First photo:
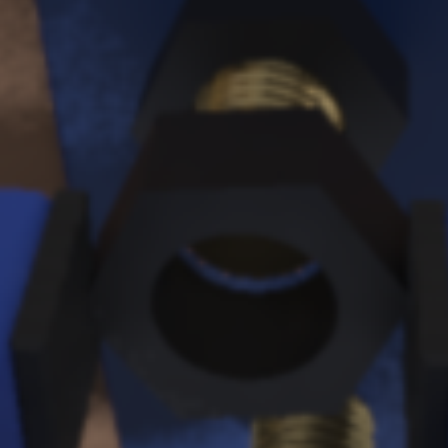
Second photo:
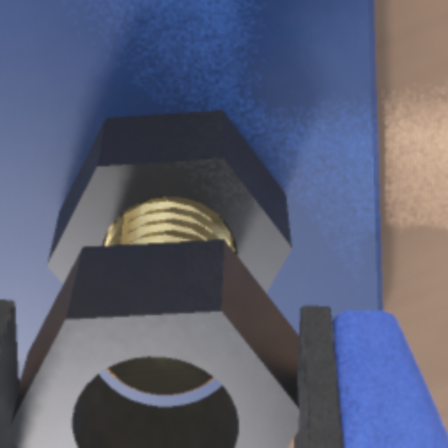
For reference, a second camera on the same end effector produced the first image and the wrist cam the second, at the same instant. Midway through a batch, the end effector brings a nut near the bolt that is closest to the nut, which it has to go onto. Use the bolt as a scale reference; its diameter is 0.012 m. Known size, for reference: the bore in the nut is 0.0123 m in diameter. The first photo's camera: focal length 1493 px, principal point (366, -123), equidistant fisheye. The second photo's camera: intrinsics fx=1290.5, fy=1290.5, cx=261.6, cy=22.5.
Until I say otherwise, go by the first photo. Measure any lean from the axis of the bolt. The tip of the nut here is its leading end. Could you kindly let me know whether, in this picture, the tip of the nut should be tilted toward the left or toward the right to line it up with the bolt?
The tip should be tilted toward the right.
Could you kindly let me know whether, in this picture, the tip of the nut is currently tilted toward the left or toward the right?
The tip is tilted toward the left.
